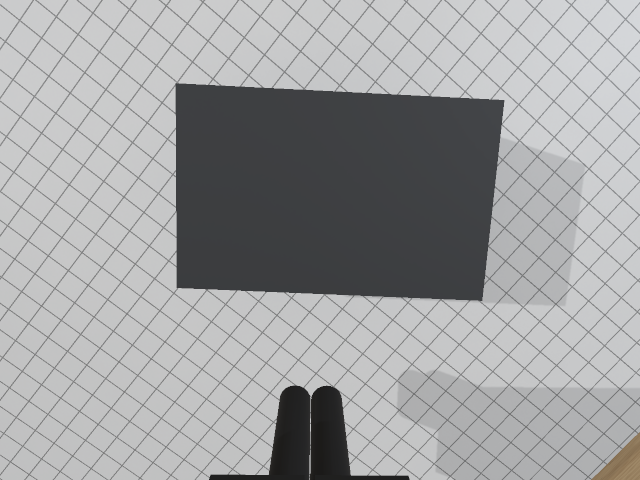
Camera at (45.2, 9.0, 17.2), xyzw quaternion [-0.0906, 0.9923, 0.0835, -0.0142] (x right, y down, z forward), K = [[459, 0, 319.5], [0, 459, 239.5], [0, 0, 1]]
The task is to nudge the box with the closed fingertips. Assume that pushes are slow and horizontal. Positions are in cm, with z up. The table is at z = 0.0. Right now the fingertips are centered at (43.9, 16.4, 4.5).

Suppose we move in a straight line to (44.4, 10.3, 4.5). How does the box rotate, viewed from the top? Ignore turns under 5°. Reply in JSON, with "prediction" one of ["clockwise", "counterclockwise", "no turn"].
{"prediction": "no turn"}

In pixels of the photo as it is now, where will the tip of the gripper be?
(333, 213)

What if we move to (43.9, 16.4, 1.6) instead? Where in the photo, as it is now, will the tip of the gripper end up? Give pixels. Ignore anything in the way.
(311, 371)
